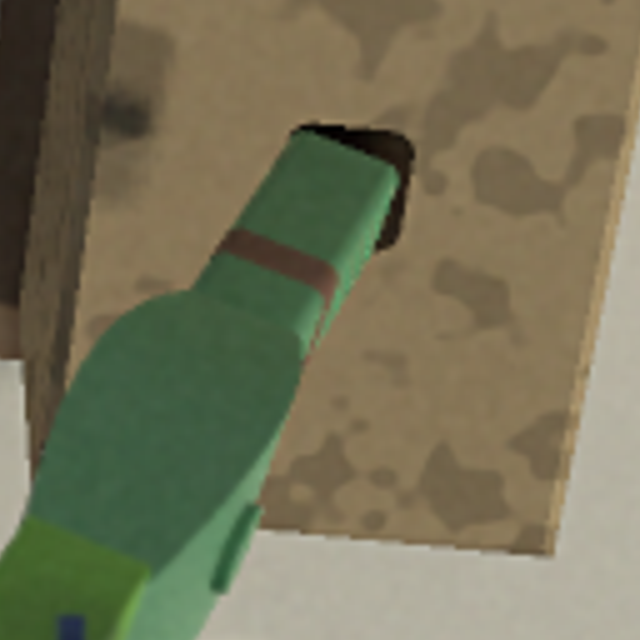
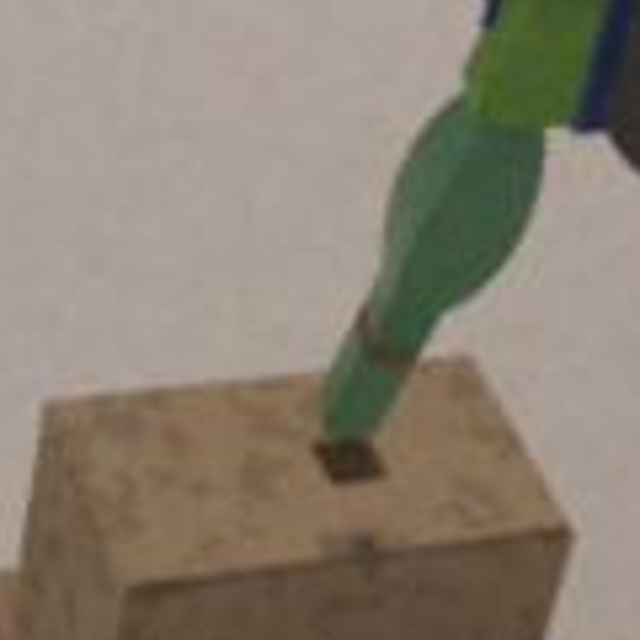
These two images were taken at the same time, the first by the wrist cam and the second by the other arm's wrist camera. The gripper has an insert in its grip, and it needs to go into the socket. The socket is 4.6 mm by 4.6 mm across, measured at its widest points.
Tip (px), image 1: (330, 197)
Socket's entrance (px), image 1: (344, 187)
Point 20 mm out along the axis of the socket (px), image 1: (396, 420)
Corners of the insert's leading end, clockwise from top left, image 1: (295, 123), (404, 167), (365, 269), (258, 226)
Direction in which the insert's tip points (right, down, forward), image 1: [0.29, -0.47, 0.83]
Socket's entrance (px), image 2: (349, 460)
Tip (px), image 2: (346, 413)
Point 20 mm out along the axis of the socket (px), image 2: (401, 239)
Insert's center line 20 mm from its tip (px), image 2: (433, 251)
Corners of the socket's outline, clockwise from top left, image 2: (308, 442), (367, 434), (390, 478), (330, 486)
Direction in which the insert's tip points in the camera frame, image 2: [-0.29, 0.64, 0.71]
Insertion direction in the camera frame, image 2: [-0.18, 0.84, 0.52]
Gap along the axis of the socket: 6 mm
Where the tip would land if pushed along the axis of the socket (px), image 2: (331, 475)
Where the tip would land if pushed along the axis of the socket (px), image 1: (317, 136)

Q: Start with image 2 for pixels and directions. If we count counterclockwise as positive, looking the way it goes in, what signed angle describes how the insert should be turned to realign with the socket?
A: 10°

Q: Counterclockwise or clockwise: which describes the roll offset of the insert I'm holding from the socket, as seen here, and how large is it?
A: Clockwise, 10°.

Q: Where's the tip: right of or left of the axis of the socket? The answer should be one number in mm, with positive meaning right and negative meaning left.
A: -1

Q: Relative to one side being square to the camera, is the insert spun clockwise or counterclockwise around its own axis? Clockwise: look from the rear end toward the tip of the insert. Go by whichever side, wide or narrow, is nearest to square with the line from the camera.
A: Counterclockwise

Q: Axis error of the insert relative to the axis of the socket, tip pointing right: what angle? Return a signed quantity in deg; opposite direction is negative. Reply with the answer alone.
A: -9

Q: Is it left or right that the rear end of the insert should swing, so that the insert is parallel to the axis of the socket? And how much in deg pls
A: Left, 9°

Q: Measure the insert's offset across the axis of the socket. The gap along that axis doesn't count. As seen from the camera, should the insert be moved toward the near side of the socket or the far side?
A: far

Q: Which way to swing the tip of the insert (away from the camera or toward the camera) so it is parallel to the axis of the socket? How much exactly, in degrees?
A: Toward, 15°

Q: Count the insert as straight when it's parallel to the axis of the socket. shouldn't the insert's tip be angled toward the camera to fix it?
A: yes
